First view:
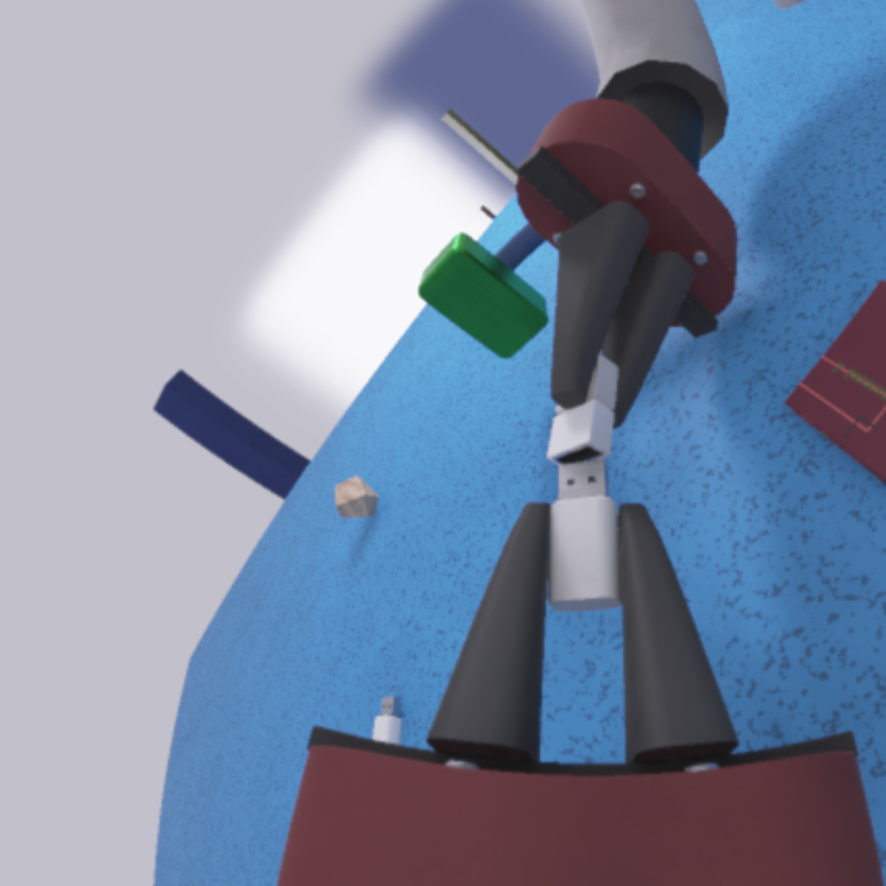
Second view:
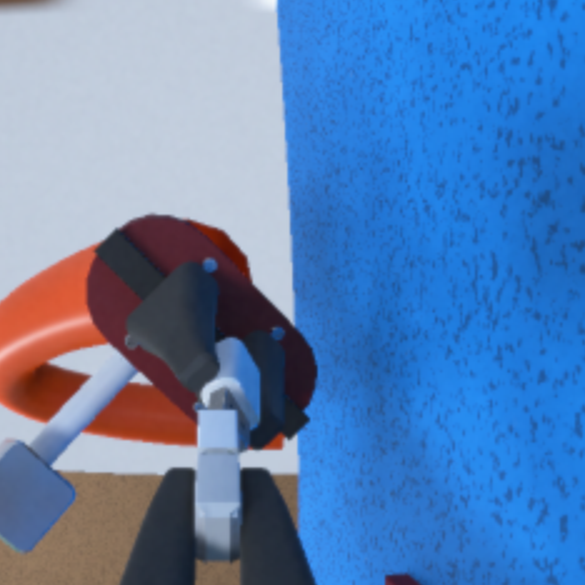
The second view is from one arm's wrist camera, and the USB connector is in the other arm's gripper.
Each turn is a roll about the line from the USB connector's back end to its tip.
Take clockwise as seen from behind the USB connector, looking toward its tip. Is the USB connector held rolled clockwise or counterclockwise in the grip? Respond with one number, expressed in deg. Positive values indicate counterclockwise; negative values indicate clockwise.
14
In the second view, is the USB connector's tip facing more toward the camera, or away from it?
Toward
